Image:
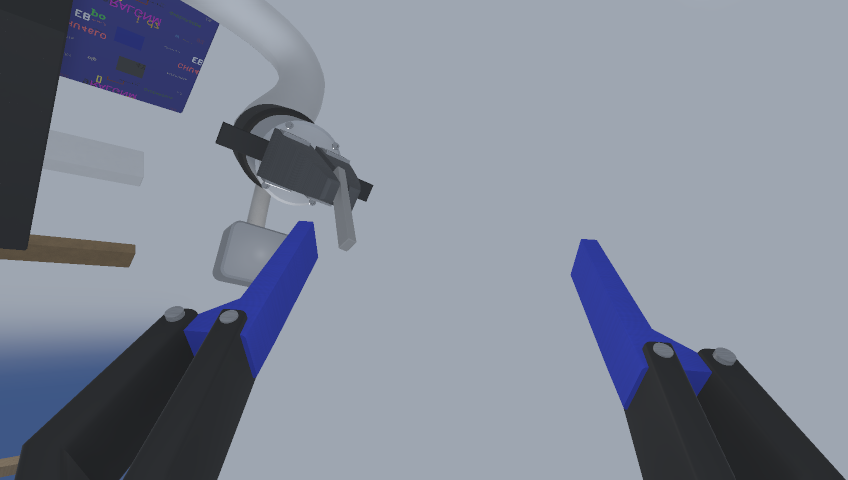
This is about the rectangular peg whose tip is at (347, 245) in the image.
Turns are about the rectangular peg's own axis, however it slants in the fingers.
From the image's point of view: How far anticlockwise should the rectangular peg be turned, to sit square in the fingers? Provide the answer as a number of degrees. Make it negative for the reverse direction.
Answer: 8

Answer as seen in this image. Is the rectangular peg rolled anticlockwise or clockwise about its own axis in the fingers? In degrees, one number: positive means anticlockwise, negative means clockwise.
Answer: -8
